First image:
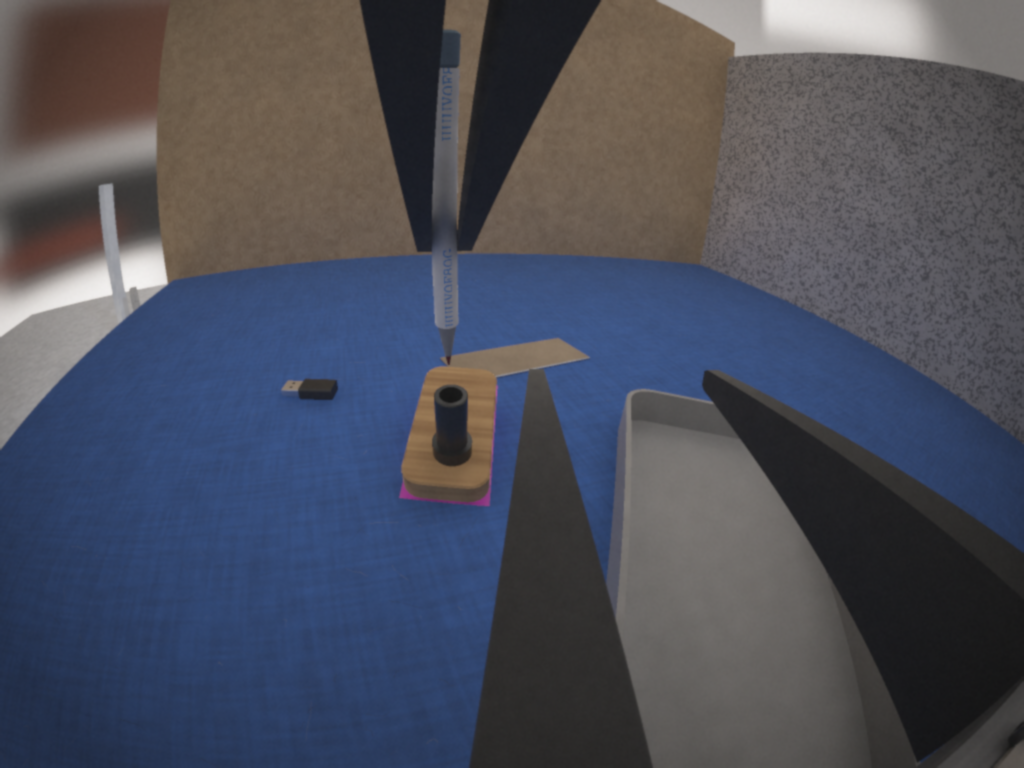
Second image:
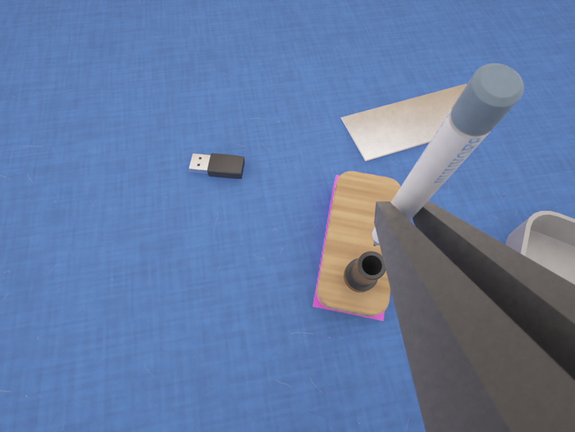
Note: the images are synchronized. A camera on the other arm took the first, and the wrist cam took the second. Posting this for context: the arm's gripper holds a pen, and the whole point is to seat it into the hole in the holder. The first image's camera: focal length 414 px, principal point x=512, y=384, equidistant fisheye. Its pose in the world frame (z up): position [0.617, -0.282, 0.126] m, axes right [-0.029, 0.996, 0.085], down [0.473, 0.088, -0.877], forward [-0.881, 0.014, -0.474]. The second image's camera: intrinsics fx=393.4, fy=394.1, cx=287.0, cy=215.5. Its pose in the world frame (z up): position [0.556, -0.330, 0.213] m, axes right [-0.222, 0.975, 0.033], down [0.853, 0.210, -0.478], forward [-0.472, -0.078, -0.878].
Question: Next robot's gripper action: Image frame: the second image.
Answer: Shift the pen 7.1 mm toward the bottom of the picture. Then push it straight in.
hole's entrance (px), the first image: x=450, y=394
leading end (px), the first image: x=448, y=364
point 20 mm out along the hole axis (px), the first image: x=450, y=351
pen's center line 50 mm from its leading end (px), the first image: x=444, y=238
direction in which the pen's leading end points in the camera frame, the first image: [-0.05, 0.76, 0.64]
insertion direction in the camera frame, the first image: [-0.08, 0.76, 0.64]
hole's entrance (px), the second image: x=371, y=265
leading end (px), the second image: x=374, y=245
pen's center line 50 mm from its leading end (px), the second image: x=402, y=209
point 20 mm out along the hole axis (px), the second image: x=381, y=256
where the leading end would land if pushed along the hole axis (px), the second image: x=370, y=249
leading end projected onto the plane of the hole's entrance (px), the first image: x=449, y=382
